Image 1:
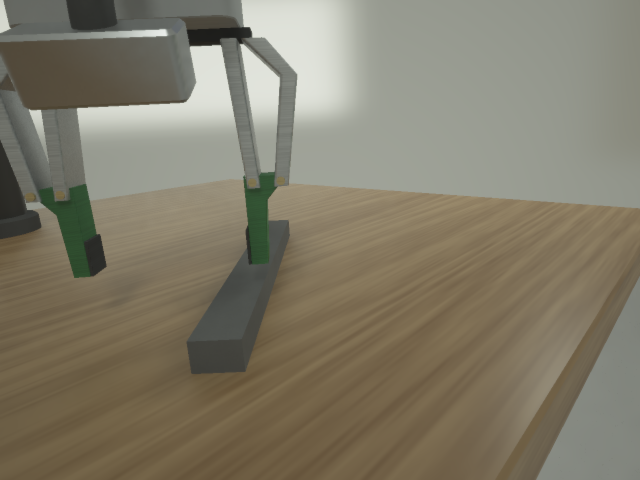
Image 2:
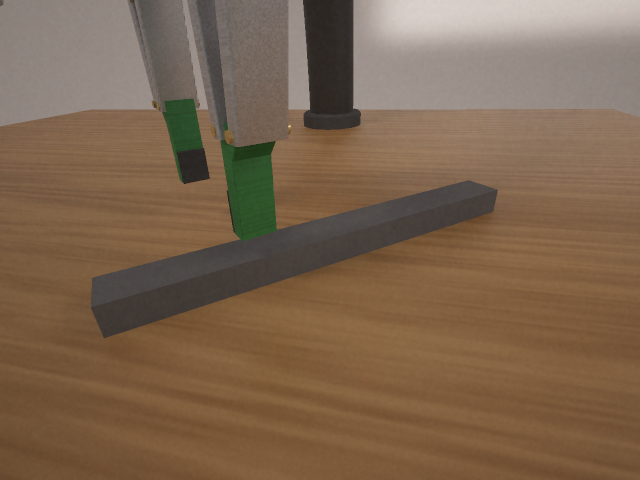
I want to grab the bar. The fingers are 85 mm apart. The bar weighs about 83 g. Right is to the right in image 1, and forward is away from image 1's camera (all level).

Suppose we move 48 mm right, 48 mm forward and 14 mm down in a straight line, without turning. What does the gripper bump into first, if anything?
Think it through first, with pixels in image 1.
Path of the gripper's tip: [176, 265] to [270, 259]
Height above the table: 30 mm to 15 mm
Nothing is in the way.
Answer: Nothing
